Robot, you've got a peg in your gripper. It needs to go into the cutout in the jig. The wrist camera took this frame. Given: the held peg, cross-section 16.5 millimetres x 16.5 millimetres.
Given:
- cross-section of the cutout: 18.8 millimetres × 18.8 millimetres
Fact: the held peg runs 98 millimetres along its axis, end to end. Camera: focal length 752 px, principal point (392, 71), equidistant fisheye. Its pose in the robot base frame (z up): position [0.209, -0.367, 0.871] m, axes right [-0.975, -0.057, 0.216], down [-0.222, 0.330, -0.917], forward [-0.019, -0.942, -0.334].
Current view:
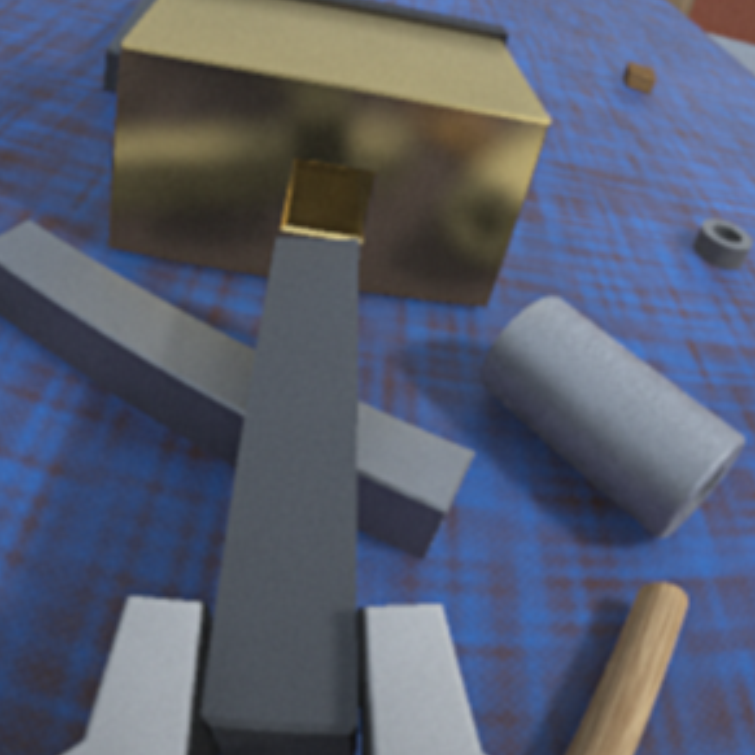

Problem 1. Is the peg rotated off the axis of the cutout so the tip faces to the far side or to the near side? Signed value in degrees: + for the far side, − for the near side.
0
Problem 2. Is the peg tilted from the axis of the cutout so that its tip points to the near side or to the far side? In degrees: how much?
0 degrees
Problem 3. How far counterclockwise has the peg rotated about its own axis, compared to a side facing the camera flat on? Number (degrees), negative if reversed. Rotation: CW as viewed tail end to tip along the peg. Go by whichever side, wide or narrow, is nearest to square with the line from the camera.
5
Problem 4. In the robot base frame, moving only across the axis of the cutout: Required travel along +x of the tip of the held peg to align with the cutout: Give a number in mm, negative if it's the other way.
-2.2
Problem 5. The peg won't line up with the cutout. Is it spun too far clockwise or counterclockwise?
It's spun 10° too far counterclockwise.
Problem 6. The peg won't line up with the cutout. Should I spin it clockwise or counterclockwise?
Spin it 10° clockwise.
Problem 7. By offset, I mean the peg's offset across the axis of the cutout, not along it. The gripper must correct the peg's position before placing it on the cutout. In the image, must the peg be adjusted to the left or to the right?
To the right
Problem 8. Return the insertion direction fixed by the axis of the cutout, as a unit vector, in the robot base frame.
[0.13, -0.99, 0.00]
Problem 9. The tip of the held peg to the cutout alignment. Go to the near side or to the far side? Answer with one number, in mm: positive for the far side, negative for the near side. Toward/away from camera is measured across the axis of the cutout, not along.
0.3
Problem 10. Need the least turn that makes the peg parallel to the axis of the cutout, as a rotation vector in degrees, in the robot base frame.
[1, 0, 2]
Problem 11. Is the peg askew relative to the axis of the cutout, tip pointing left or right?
Right
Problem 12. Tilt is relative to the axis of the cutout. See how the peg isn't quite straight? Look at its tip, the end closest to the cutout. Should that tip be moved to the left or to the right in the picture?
Left
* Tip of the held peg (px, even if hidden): (318, 268)
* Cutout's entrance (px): (329, 201)
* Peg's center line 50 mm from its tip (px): (302, 455)
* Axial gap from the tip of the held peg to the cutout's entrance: 28.0 mm
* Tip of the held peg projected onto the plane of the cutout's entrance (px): (320, 200)
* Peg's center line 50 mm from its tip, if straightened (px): (313, 454)
